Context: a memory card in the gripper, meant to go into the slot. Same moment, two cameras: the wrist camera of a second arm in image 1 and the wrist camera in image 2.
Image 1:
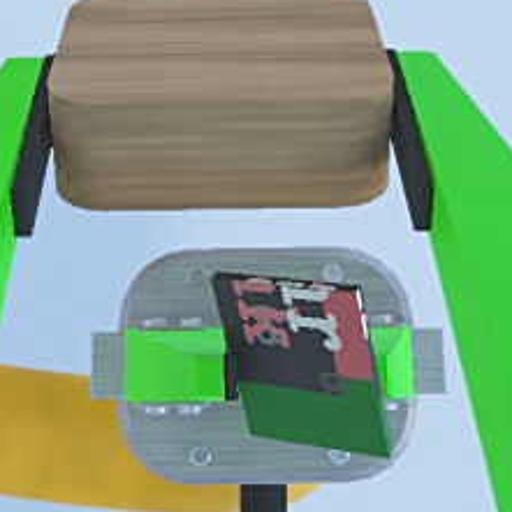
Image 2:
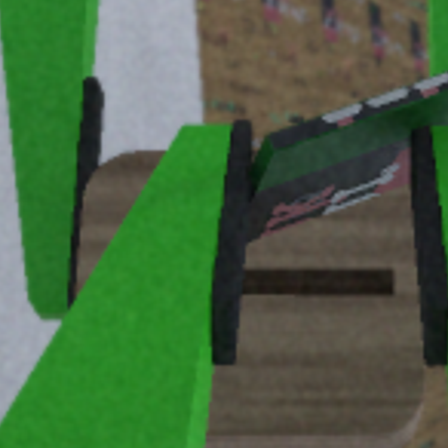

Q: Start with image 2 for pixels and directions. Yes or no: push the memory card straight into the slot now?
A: No. Swing the memory card's back end 11° left, pivoting on its leading end. Turn it 24° clockwise, as seen from its back end. Shift the memory card 3.2 mm left and 1.9 mm towards the camera. Then push it straight in.
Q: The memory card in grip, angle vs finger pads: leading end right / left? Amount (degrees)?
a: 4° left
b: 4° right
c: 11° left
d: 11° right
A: c
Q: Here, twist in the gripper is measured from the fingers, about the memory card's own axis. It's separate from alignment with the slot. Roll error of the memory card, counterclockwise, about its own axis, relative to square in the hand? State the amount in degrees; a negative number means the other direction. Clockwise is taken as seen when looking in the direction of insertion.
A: 24
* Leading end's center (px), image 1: (283, 281)
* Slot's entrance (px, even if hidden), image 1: (262, 141)
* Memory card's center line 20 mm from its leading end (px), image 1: (307, 384)
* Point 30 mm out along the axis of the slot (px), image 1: (262, 311)
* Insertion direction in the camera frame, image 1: [-0.01, -0.93, -0.37]
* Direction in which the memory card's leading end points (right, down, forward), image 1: [-0.21, -0.91, -0.37]
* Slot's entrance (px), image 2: (296, 281)
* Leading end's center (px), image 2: (319, 207)
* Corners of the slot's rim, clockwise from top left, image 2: (198, 267), (393, 268), (394, 295), (197, 294)
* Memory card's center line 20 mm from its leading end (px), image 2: (354, 147)
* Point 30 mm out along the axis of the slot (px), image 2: (291, 204)
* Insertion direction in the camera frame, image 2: [0.00, 0.46, 0.89]
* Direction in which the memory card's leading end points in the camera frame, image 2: [-0.20, 0.45, 0.87]
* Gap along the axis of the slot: 23.0 mm
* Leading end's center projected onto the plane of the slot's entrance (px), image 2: (320, 266)
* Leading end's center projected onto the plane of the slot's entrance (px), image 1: (284, 148)
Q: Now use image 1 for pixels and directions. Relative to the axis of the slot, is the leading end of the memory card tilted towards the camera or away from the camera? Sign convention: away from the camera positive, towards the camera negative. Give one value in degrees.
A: -1
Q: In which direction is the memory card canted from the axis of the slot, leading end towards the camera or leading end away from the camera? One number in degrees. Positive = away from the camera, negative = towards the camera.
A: -1
